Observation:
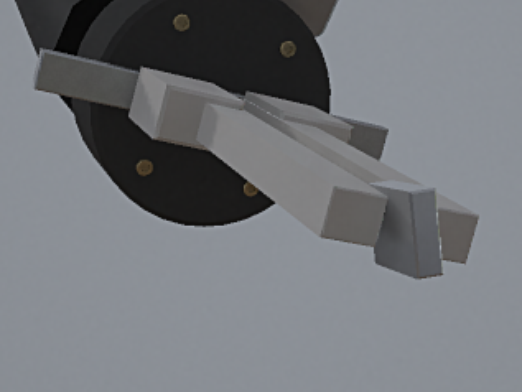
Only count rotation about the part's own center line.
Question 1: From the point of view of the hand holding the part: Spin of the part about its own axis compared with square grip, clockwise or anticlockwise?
clockwise
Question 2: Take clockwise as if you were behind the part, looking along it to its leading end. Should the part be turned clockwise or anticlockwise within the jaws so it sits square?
anticlockwise
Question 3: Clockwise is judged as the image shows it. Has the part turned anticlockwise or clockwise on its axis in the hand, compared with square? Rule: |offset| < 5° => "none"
anticlockwise
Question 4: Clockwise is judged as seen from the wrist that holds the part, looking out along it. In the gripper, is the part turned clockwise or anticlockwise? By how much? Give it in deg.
18° clockwise
